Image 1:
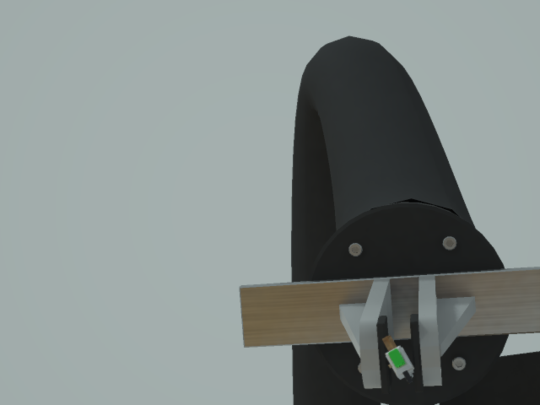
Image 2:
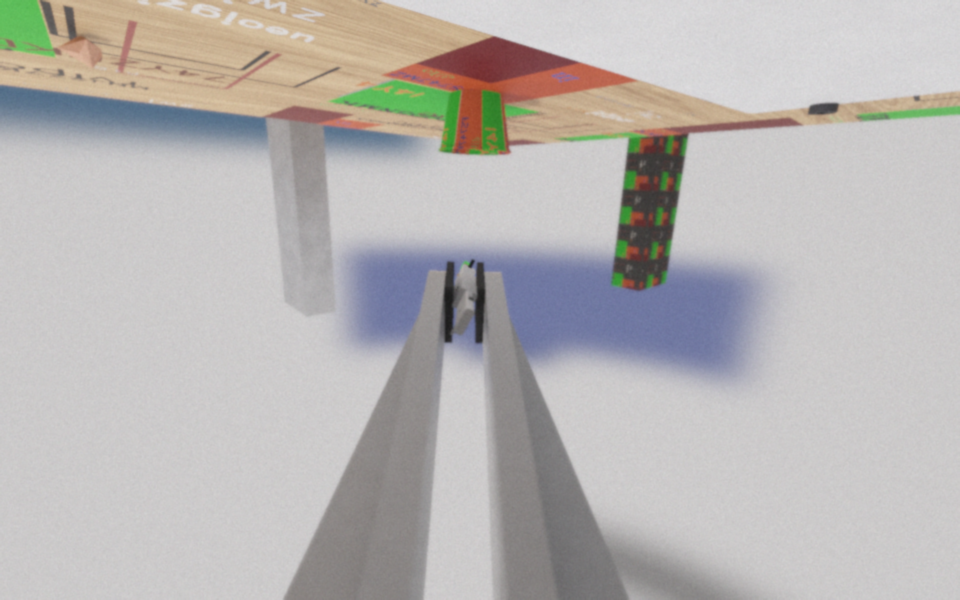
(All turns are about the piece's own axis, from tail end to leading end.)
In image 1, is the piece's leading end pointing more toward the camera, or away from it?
Toward
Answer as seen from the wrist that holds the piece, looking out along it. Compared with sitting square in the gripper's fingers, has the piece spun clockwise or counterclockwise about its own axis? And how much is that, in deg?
Clockwise, 26°
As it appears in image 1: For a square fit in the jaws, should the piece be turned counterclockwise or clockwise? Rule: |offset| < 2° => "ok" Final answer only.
Clockwise
